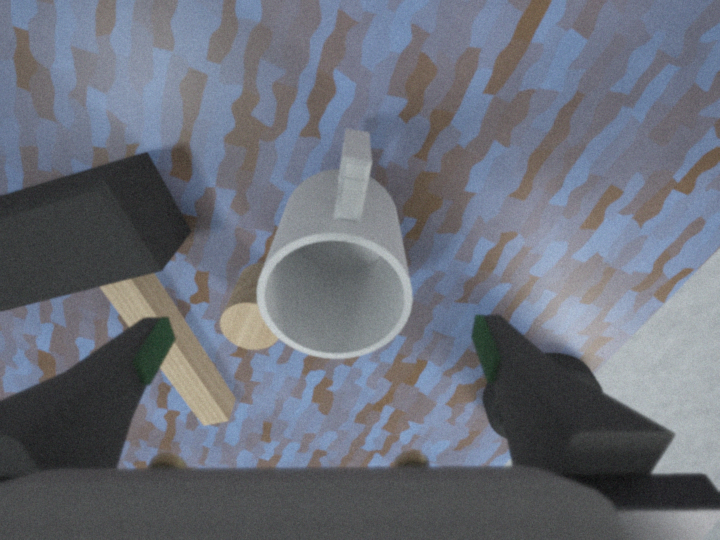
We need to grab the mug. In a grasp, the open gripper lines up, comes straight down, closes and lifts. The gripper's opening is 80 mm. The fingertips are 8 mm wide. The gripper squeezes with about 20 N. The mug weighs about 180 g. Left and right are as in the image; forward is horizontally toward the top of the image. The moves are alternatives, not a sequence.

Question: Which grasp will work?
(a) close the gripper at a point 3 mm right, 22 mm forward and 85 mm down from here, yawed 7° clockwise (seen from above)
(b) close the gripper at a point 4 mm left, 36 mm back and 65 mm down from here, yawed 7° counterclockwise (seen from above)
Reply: (a)

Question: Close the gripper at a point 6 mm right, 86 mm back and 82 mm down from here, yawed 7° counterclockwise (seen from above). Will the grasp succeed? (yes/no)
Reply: no

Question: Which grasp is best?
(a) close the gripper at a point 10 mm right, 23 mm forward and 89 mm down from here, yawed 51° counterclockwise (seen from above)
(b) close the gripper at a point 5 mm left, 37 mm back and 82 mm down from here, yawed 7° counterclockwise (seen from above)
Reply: (b)

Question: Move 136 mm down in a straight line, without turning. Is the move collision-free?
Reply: No.

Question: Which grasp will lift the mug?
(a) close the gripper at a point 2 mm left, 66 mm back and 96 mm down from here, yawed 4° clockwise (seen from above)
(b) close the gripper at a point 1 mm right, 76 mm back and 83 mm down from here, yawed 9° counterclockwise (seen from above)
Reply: (a)

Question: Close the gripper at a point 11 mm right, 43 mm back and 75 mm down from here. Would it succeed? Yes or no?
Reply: No

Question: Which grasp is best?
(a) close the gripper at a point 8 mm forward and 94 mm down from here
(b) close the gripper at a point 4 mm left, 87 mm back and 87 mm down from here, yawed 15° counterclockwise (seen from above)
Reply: (a)

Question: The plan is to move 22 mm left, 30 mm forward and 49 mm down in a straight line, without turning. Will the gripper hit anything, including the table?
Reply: No

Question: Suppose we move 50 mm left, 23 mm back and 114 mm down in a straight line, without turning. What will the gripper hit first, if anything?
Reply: The mug

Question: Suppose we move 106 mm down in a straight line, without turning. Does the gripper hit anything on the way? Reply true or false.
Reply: false
